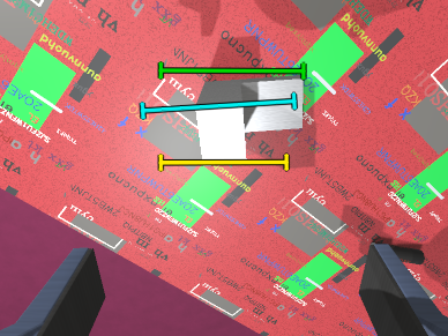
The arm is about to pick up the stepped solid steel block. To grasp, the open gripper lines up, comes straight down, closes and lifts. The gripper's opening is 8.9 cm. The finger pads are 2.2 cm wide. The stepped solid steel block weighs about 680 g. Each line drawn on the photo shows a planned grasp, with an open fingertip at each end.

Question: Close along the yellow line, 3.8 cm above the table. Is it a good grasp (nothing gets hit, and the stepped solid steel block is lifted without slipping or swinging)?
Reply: No.
